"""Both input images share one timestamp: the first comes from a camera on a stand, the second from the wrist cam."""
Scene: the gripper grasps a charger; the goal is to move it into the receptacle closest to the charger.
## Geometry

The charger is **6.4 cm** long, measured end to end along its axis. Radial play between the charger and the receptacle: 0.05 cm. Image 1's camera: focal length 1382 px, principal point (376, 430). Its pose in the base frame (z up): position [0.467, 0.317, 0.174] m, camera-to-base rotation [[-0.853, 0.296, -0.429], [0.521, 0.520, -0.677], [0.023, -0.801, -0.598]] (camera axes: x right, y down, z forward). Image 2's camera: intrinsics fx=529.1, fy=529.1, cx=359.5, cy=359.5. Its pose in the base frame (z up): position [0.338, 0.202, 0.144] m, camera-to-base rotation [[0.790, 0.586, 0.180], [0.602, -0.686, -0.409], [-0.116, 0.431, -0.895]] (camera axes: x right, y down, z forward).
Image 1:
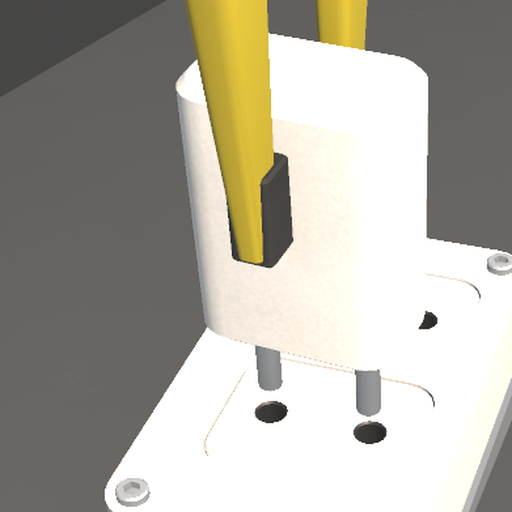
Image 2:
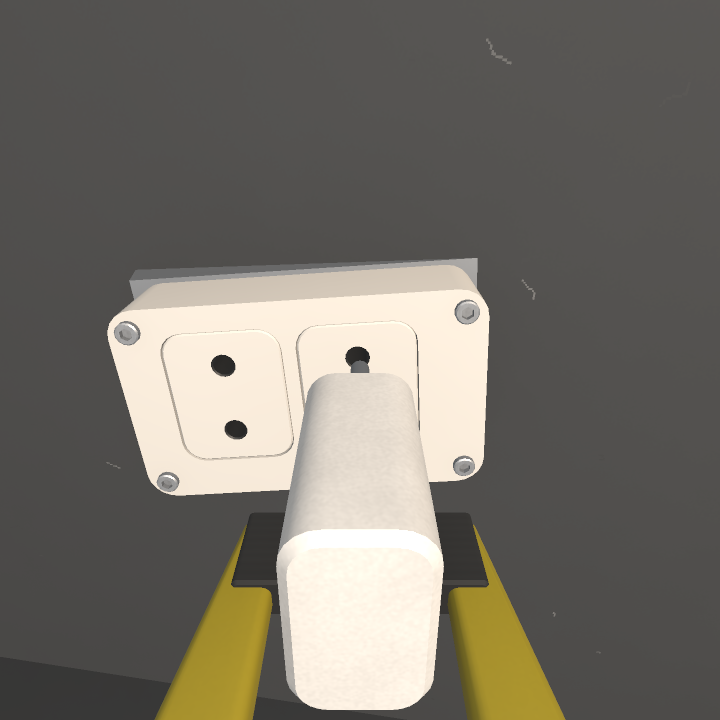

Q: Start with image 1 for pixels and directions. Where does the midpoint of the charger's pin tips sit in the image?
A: (319, 397)
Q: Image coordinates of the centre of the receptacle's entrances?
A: (320, 422)
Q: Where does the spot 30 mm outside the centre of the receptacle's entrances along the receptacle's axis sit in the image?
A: (313, 290)
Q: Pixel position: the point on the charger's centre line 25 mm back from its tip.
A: (313, 285)
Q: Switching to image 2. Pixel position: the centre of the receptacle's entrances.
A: (360, 391)
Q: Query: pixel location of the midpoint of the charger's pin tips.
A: (360, 402)
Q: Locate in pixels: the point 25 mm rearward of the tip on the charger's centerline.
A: (360, 463)
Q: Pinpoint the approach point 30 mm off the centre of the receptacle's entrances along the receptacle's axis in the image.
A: (360, 461)
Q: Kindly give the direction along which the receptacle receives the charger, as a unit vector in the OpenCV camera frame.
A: [0.00, -0.43, 0.90]
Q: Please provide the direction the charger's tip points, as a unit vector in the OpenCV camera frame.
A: [0.00, -0.43, 0.90]
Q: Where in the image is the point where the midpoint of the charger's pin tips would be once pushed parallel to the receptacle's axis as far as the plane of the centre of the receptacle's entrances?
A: (360, 391)
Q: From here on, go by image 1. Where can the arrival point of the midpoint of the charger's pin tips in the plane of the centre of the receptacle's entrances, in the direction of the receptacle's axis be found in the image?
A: (320, 421)
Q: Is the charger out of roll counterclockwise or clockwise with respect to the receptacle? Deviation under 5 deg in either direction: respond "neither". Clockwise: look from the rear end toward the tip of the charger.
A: neither
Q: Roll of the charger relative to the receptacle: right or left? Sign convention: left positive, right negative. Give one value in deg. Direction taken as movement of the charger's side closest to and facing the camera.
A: 3.8
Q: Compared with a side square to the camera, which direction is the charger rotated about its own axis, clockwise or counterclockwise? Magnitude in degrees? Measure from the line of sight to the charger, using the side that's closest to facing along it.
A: 25.1 deg clockwise
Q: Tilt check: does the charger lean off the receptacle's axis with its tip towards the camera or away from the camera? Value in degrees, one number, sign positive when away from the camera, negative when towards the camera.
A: 0.0
